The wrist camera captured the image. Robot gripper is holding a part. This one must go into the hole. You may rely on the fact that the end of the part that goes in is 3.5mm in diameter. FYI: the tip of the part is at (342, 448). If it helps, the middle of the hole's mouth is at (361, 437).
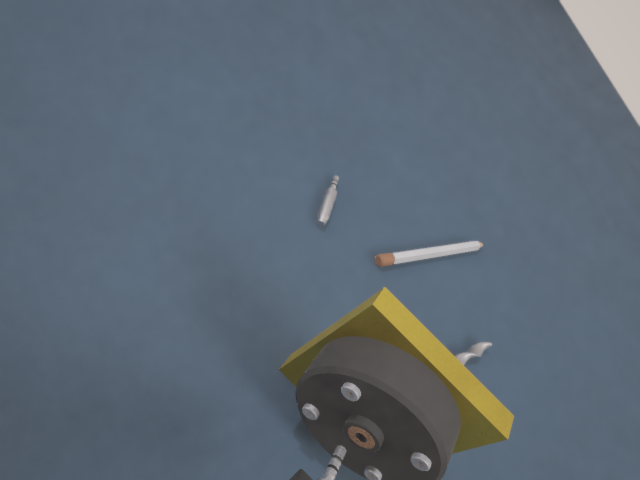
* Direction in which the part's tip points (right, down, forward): [0.41, -0.46, 0.79]
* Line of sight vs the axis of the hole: 60°
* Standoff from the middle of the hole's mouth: 0.61 cm
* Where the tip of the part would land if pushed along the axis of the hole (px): (350, 433)
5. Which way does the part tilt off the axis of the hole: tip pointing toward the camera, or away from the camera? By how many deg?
Away, 5°
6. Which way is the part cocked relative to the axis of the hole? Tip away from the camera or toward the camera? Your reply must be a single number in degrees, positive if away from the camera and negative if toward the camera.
5
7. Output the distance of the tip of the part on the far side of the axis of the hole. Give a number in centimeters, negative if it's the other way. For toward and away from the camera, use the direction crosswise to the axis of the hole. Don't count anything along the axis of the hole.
0.15
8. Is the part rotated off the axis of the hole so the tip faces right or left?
Left
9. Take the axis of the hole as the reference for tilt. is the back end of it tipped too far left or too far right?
right
